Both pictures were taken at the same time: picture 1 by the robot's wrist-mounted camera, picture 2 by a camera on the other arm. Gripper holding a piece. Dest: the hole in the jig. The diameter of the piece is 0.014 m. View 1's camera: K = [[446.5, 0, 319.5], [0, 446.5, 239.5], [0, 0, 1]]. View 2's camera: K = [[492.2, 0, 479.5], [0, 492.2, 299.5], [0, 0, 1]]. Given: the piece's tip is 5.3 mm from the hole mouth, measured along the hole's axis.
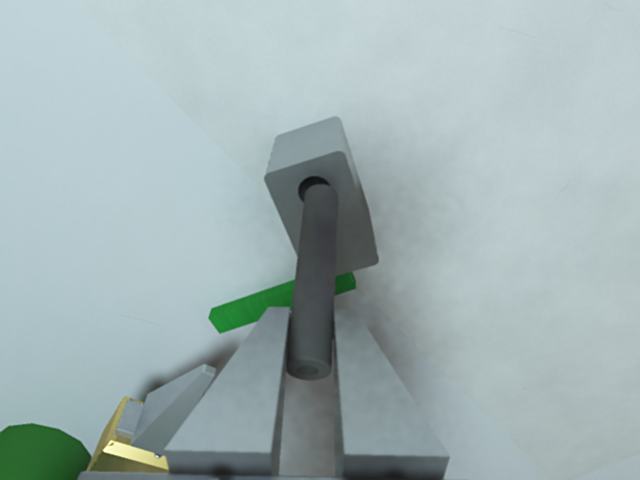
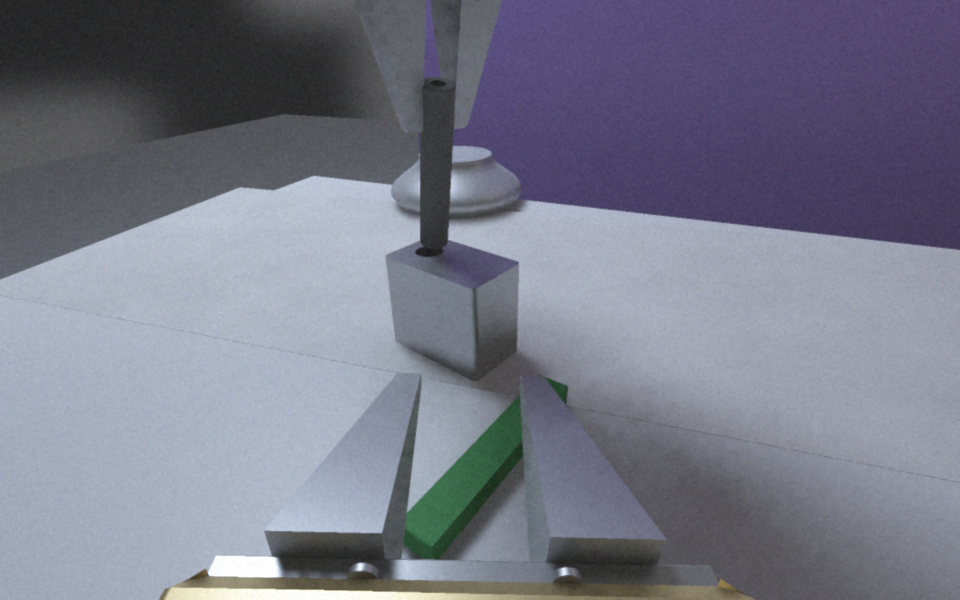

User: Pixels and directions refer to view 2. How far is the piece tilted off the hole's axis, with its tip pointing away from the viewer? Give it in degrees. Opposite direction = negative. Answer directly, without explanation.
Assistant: 16

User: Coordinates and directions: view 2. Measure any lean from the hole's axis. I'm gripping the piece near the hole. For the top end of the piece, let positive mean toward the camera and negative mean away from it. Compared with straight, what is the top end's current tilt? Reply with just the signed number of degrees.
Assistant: 16

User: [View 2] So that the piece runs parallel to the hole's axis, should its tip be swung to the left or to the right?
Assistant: right

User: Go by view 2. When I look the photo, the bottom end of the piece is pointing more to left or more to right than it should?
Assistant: left

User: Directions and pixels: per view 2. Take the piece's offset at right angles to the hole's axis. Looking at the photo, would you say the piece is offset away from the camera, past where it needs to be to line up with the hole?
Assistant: Yes

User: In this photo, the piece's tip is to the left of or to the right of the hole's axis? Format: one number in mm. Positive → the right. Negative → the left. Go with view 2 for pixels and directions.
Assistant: 3

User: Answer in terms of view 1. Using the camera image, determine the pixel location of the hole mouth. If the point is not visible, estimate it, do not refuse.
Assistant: (314, 191)

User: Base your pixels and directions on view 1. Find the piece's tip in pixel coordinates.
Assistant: (321, 197)

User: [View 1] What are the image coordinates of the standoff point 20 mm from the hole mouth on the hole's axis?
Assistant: (314, 213)

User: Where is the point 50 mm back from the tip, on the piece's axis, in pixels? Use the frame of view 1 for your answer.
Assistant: (313, 296)

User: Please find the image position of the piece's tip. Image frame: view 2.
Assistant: (434, 240)

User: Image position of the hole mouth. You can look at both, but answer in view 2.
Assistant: (429, 251)

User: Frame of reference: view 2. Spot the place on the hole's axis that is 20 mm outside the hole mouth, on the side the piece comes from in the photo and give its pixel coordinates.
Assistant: (426, 212)

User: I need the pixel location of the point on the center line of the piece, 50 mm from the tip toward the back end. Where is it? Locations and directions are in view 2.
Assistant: (436, 147)

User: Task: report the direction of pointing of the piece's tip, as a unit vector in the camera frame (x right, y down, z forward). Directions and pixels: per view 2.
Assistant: [-0.09, 0.72, 0.69]

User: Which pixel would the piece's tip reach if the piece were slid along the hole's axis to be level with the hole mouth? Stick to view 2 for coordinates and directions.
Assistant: (434, 250)

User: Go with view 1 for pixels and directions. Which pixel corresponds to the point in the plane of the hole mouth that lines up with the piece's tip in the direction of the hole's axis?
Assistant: (321, 191)
